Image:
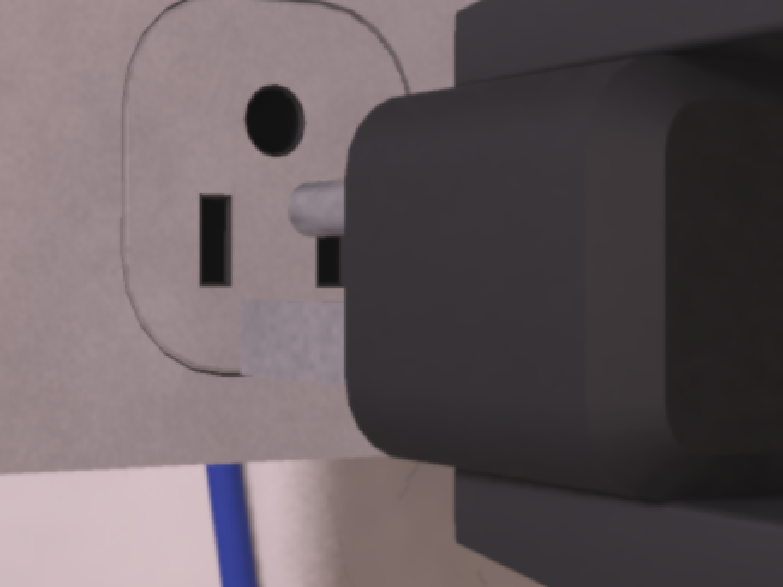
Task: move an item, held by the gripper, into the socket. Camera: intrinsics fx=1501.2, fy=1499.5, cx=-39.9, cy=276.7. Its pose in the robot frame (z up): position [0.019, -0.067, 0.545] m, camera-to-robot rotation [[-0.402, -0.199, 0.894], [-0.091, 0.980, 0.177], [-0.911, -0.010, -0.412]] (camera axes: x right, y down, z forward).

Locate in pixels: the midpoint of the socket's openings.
(275, 185)

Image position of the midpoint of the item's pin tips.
(306, 277)

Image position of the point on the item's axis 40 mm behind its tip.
(704, 277)

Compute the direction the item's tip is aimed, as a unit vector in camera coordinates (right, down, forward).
[-0.41, 0.00, 0.91]

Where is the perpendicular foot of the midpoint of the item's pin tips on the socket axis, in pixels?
(314, 181)

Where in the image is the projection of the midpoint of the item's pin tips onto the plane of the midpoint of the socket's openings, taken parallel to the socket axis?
(267, 277)

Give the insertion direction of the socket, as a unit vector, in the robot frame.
[0.98, 0.21, 0.00]

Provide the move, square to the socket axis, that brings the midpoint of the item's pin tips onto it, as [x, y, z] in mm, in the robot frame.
[1.7, -8.2, -0.8]

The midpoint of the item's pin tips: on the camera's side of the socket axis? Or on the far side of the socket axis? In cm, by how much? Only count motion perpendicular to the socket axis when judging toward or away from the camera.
Camera's side, 0.14 cm

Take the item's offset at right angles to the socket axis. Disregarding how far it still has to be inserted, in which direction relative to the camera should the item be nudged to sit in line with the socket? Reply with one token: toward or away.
away

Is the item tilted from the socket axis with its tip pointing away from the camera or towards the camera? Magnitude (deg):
Towards, 0.1°

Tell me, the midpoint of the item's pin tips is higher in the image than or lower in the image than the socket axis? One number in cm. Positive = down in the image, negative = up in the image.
0.83

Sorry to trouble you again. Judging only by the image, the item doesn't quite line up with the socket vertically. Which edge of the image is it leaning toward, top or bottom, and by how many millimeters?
Bottom, 8.3 mm

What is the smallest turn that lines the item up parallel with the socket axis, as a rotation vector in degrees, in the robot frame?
[0, 0, 0]

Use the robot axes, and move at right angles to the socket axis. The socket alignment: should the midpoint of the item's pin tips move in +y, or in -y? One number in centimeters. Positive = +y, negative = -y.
-0.82
